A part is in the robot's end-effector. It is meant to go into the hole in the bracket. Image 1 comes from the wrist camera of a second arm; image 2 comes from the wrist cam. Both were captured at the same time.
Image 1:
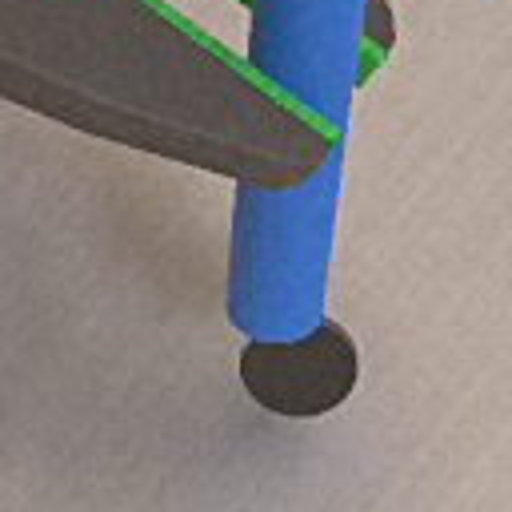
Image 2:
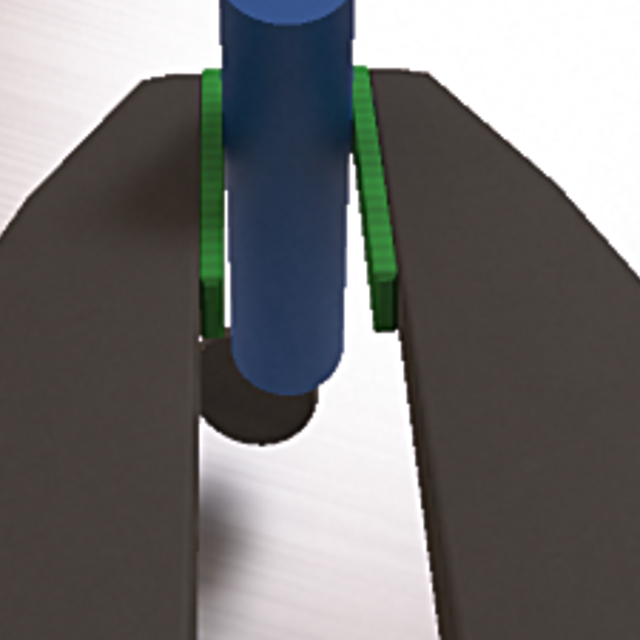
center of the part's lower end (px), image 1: (273, 305)
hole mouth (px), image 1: (298, 363)
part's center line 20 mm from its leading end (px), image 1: (292, 142)
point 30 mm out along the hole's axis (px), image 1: (305, 188)
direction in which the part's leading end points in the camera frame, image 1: [-0.01, 0.70, 0.71]
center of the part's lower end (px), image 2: (287, 343)
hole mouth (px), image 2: (253, 383)
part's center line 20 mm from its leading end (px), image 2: (287, 193)
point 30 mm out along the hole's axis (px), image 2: (342, 160)
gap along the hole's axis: 9.9 mm
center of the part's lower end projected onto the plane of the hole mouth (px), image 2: (260, 410)
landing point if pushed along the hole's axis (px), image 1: (273, 358)

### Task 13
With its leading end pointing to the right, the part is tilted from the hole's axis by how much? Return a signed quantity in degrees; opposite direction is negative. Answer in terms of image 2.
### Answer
12

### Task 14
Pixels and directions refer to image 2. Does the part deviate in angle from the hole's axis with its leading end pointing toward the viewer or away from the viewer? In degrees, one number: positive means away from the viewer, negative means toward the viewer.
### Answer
6

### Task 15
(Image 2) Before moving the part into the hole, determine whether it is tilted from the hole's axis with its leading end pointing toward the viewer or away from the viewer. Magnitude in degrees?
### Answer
6 degrees away

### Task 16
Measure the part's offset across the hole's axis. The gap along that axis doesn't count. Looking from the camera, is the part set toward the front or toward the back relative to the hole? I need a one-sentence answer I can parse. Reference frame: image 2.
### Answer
It is set toward the front.

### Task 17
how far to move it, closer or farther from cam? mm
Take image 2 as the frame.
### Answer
farther, 2.0 mm
